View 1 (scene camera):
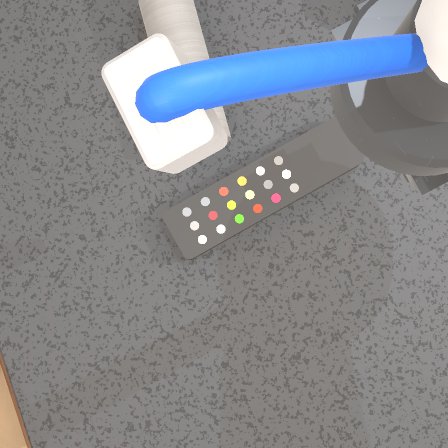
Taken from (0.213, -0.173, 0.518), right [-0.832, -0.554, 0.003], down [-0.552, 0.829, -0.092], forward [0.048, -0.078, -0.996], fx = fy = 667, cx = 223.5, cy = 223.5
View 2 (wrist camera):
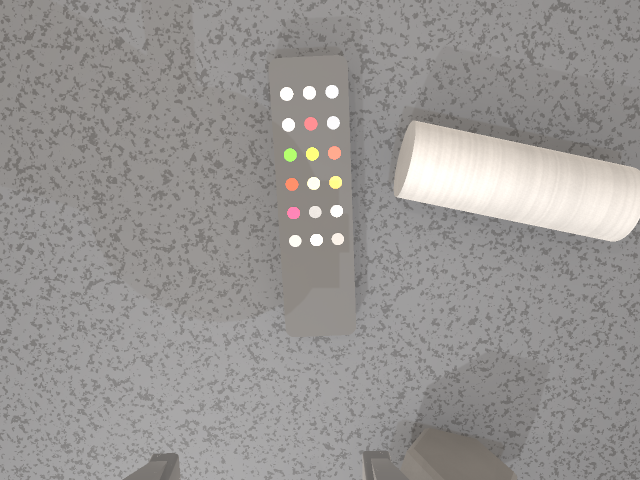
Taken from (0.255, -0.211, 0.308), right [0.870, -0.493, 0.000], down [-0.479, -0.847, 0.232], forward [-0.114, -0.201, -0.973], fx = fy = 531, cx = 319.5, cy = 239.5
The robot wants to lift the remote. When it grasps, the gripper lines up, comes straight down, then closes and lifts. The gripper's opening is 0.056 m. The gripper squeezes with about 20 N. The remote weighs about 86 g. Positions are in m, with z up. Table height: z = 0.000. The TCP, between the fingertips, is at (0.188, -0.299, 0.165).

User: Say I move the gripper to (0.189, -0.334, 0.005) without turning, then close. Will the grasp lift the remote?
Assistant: No.

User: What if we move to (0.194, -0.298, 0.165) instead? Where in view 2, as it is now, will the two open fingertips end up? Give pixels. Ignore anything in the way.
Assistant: (198, 468) and (380, 466)

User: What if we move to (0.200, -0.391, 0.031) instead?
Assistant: (343, 434) and (438, 433)

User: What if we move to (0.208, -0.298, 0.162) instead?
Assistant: (237, 443) and (418, 441)

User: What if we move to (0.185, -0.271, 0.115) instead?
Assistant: (168, 342) and (312, 340)

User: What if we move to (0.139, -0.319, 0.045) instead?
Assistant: (182, 396) and (285, 395)
